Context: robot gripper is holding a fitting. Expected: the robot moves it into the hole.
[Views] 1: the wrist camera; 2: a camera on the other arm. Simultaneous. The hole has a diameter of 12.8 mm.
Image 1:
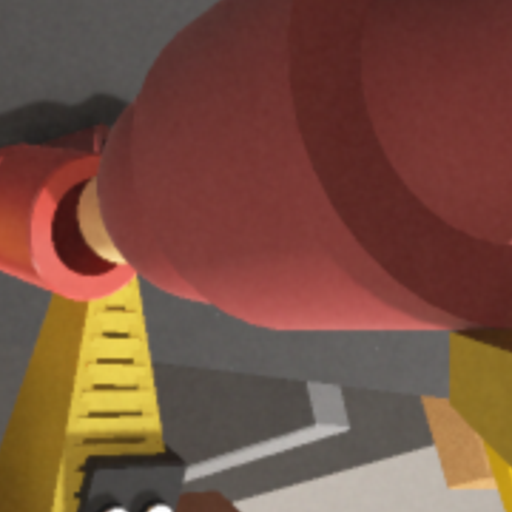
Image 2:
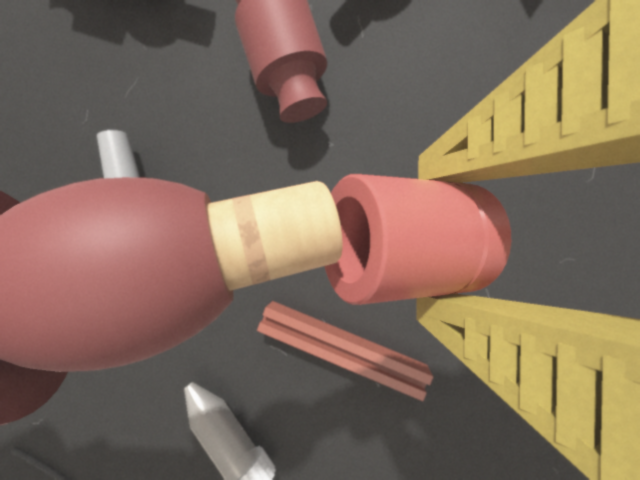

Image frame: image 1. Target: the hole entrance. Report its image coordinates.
(95, 226)
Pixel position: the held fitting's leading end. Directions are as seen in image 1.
(123, 214)
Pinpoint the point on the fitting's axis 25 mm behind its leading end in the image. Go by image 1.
(204, 186)
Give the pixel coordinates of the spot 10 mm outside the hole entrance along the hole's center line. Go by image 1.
(136, 237)
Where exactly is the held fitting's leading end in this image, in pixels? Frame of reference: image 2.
(328, 221)
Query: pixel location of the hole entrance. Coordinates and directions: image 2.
(346, 239)
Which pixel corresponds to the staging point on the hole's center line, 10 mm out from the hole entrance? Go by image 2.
(282, 240)
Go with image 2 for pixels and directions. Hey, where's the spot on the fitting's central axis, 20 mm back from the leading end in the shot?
(193, 253)
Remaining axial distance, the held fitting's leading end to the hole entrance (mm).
2.0 mm
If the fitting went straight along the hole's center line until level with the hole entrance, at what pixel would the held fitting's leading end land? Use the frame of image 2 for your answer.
(339, 221)
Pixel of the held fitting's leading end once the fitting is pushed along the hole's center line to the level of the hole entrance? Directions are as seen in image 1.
(115, 213)
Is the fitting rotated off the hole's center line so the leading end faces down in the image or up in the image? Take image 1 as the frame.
down
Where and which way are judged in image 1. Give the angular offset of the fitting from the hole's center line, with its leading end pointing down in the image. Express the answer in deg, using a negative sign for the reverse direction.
11
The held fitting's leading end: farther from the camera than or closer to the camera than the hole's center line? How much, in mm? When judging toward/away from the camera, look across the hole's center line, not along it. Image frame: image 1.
2.5 mm farther
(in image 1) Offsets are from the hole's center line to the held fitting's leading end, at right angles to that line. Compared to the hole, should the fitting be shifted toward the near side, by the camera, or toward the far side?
Toward the near side, 2.5 mm.
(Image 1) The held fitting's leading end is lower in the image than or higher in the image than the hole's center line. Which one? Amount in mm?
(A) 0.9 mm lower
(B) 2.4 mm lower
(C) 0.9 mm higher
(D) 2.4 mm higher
D
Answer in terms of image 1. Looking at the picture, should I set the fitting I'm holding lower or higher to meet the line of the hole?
lower
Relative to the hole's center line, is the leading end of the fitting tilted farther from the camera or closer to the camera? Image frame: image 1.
farther
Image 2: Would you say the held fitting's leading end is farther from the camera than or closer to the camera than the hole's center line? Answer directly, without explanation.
farther
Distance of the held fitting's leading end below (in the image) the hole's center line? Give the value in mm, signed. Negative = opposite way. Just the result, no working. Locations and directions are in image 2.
-2.7
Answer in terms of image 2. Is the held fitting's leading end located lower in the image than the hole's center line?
no
